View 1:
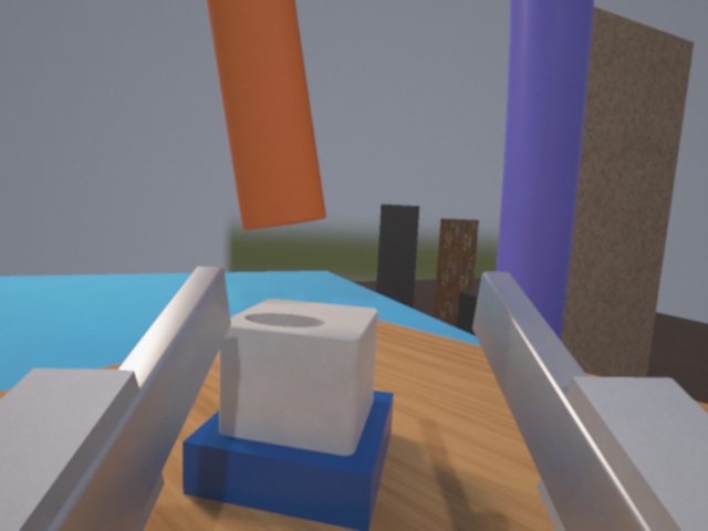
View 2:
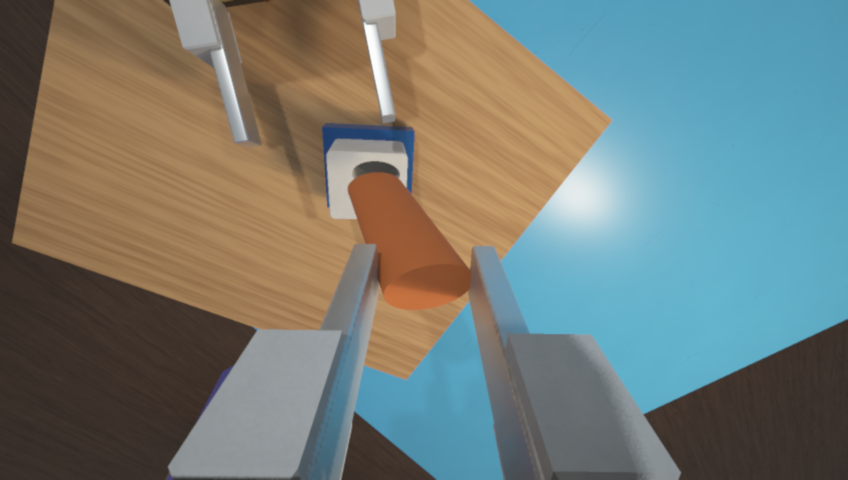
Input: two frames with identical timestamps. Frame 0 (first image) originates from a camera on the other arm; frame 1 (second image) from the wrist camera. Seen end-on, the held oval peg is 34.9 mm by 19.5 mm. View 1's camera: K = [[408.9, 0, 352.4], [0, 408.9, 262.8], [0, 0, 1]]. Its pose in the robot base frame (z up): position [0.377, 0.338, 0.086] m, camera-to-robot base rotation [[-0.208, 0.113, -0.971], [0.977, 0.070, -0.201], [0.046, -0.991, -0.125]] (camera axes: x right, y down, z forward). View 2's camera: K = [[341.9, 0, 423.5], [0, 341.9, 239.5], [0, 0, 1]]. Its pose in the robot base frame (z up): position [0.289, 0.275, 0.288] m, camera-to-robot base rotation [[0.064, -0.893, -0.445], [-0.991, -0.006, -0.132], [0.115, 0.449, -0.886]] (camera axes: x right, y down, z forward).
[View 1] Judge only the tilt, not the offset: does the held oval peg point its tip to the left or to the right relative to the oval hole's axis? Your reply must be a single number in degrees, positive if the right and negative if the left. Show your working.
Tip at (284, 224)
50 mm back along its center line: (265, 98)
If it were straight, that would be at (287, 94)
The difference has a component of 22.5 px to the left
At about 2.62 px/mm, that's 22.5 / 2.62 = 8.6 mm
Its rear end leans asin(8.6 / 50) = 10° that way, so its tip points to the right
Answer: 10
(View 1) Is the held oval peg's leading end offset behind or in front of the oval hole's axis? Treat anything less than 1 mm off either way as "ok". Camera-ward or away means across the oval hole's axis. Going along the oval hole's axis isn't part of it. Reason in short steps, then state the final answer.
View 1: tip at (284, 224), oval hole at (284, 319)
View 2: tip at (375, 187), oval hole at (376, 174)
Let g be the gap along the axis, d the offset away from view 1's camera, and s the offset to the right in view 1
s ≈ -1.0 mm
In view 1 it looks 38.1 mm out along the axis: 0.96 g + 0.26 d = 38.1
In view 2 it looks 8.1 mm out along the axis: 0.27 g + 0.89 d + 0.37 s = 8.1
Solving: g = 40.4 mm, d = -2.7 mm
Answer: in front
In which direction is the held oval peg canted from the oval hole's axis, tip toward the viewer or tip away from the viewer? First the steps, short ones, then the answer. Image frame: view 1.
If it were straight, the held oval peg would be seen about 88° from end-on
It's seen about 93° from end-on
Its rear end leans 93 - 88 = 5° away from the viewer, so its tip points toward the viewer
Answer: toward
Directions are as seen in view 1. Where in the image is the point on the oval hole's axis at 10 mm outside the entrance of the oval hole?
(285, 296)
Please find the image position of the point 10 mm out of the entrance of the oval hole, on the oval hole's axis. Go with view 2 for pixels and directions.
(376, 178)
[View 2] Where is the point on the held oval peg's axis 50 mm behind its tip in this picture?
(393, 220)
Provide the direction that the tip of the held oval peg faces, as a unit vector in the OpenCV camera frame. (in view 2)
[-0.30, -0.46, 0.83]
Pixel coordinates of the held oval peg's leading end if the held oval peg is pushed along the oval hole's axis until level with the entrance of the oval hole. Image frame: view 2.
(376, 170)
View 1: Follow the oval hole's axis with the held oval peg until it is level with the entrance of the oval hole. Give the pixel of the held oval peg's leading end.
(281, 321)
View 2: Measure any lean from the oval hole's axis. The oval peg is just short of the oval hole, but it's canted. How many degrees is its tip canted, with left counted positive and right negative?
+11°
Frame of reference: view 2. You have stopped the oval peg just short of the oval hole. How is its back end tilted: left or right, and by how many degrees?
Right, 11°
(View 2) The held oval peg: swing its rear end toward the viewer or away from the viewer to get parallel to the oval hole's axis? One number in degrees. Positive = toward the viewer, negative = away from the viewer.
1
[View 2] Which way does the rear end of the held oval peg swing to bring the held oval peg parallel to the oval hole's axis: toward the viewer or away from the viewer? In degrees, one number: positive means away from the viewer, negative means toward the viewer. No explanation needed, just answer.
-1
